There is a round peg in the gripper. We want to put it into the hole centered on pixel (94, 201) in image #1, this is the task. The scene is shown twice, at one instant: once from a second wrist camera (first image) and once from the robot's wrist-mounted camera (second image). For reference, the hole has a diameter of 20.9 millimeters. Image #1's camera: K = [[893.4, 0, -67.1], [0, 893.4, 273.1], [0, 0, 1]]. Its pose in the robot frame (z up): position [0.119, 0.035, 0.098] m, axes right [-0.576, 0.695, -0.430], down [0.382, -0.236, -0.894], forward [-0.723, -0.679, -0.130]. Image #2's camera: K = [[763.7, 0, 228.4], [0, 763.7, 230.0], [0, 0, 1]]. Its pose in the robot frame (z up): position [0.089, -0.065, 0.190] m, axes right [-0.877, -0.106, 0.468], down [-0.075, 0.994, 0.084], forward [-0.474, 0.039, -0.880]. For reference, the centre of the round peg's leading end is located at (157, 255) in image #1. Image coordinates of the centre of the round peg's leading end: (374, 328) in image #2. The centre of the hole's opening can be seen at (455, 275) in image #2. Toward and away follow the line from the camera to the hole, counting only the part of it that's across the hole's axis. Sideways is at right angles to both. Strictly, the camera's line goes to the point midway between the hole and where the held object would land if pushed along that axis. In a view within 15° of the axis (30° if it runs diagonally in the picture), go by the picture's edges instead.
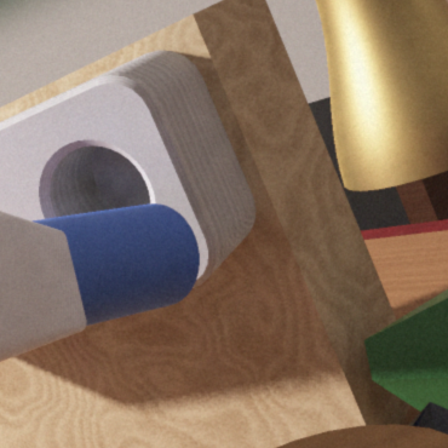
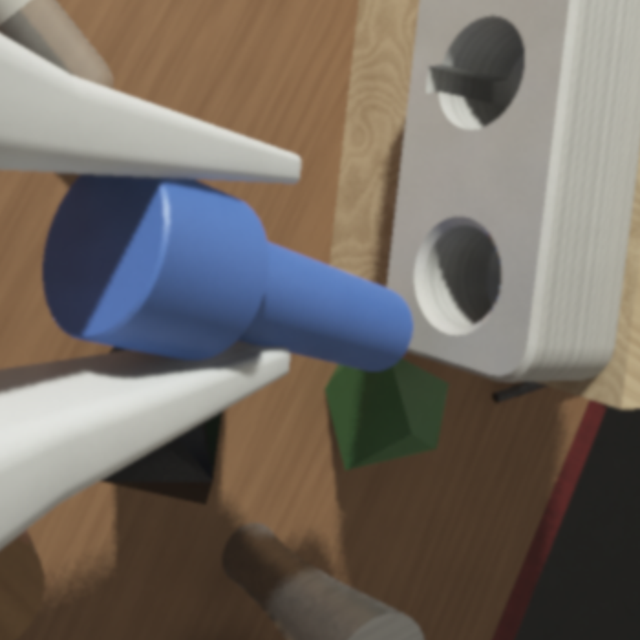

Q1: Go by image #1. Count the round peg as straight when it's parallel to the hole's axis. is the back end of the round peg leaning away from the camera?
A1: yes
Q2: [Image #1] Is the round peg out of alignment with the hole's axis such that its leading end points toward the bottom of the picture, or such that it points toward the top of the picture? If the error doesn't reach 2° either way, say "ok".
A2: down
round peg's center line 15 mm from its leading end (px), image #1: (95, 267)
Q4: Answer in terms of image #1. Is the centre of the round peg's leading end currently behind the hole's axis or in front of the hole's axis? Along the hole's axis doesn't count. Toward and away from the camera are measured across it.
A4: in front
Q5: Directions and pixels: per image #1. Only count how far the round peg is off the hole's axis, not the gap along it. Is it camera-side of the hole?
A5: Yes.
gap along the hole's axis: 10 mm
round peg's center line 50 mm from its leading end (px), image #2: (216, 279)
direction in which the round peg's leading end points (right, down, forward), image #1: [0.81, -0.14, 0.57]
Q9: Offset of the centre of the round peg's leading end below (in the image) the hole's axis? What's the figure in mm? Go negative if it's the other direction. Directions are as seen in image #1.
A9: 14
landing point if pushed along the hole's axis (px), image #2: (411, 329)
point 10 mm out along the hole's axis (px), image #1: (70, 219)
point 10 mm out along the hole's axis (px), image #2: (417, 273)
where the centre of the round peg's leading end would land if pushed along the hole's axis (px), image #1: (179, 234)
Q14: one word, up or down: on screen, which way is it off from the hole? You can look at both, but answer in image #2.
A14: down
